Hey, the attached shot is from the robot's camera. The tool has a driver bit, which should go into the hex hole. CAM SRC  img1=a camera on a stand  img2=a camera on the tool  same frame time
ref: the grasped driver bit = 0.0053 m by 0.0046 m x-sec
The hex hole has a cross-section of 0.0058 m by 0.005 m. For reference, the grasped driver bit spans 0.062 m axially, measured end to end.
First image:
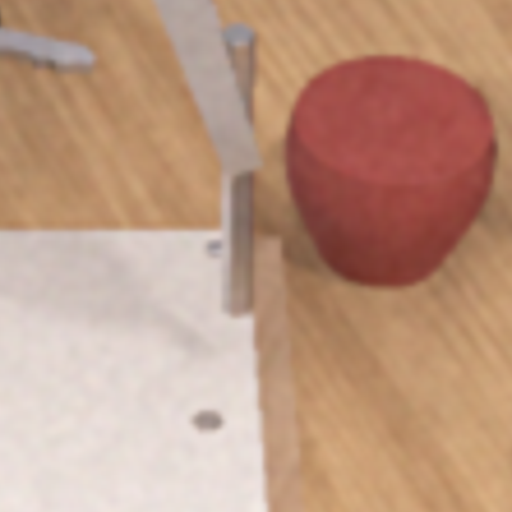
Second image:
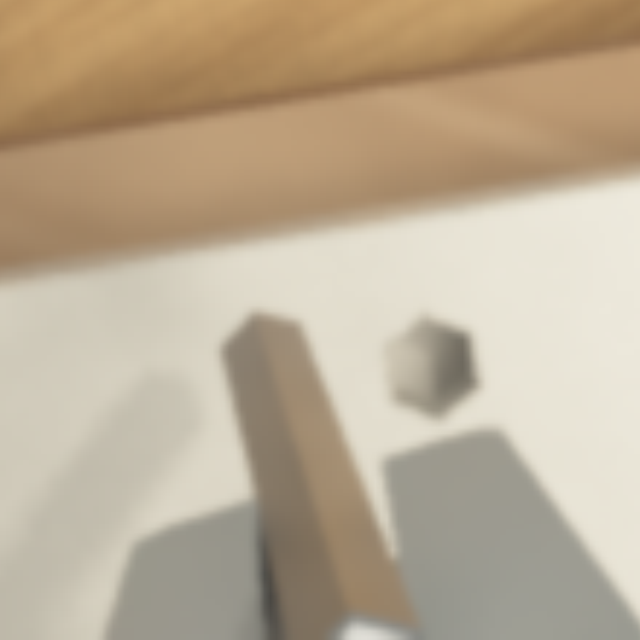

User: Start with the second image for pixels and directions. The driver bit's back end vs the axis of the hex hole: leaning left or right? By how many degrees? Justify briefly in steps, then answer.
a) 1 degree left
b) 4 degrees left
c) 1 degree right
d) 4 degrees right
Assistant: Tip at (266, 358)
50 mm back along its center line: (342, 601)
If it were straight, that would be at (240, 555)
The difference has a component of 101.8 px right
At about 25.78 px/mm, that's 101.8 / 25.78 = 3.9 mm
Its back end leans asin(3.9 / 50) = 4° that way, so its tip points left
=> d

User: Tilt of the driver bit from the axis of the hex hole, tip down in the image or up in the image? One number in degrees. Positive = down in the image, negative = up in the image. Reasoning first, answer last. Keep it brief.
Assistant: Tip at (266, 358)
50 mm back along its center line: (342, 601)
If it were straight, that would be at (240, 555)
The difference has a component of 47.2 px down in the image
At about 28.01 px/mm, that's 47.2 / 28.01 = 1.7 mm
Its back end leans asin(1.7 / 50) = 2° that way, so its tip points up in the image
=> -2

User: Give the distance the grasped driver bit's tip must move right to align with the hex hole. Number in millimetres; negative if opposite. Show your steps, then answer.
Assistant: Tip at (266, 358), hex hole at (431, 368)
Gap along the axis ≈ 17.1 mm
Pushed straight in, it lands at (272, 314)
Its miss has a component of 159.6 px left
Scale that way ≈ 16.83 px/mm
Offset = 159.6 / 16.83 = 9.5 mm
=> 9.5

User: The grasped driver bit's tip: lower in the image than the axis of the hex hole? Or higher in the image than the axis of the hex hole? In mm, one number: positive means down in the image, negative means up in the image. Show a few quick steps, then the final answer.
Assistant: Tip at (266, 358), hex hole at (431, 368)
Gap along the axis ≈ 17.1 mm
Pushed straight in, it lands at (272, 314)
Its miss has a component of 54.4 px up in the image
Scale that way ≈ 17.98 px/mm
Offset = 54.4 / 17.98 = 3.0 mm
=> -3.0

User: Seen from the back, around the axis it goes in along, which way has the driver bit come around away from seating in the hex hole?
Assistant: Counterclockwise

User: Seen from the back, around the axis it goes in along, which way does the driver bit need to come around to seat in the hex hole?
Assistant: Clockwise
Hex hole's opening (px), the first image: (208, 420)
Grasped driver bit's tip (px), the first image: (237, 308)
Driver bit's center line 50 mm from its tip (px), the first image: (237, 90)
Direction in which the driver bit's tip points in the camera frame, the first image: [-0.04, 0.69, 0.72]
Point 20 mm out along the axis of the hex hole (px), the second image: (443, 427)
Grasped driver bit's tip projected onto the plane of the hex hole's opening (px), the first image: (232, 381)

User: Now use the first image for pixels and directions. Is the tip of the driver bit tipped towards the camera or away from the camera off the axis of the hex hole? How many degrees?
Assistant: Away, 4 degrees

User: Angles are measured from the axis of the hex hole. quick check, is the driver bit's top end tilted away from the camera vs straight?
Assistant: no
